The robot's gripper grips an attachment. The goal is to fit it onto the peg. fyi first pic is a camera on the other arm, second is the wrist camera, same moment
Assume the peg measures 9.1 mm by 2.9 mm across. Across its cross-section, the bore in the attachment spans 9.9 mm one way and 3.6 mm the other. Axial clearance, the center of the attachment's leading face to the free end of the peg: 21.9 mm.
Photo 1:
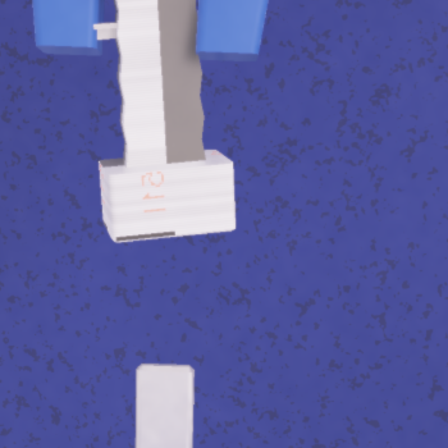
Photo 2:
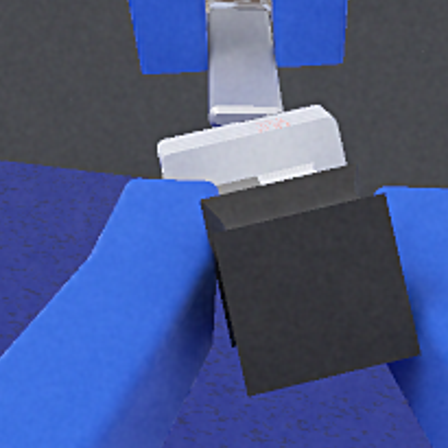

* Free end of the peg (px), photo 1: (165, 365)
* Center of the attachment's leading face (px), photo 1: (167, 227)
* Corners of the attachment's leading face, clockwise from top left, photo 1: (102, 223), (217, 212), (237, 230), (113, 243)
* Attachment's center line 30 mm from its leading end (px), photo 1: (156, 30)
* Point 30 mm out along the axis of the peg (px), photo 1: (169, 175)
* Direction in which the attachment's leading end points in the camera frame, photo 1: [0.07, 0.96, 0.27]
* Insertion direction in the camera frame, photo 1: [-0.01, 0.99, 0.13]
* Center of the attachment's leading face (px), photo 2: (251, 177)
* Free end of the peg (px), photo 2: (246, 119)
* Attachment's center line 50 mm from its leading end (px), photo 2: (309, 280)
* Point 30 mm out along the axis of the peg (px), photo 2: (252, 201)
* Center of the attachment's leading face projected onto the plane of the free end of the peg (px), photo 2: (246, 119)
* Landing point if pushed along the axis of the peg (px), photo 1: (165, 365)
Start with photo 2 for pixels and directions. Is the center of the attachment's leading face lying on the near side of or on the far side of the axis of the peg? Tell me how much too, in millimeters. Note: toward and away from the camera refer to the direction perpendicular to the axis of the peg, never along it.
0 mm
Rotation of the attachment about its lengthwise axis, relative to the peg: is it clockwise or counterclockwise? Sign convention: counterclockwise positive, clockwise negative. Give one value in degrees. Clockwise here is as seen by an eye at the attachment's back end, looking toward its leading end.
13
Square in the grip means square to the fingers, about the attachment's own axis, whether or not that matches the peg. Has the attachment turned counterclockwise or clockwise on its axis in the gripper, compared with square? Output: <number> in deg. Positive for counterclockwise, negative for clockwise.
14
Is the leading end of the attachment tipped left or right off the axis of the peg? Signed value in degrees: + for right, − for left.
-5
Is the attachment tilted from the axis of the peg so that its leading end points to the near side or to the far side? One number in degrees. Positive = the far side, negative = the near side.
8
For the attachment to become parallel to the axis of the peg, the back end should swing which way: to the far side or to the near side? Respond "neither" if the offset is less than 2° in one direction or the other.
Far side
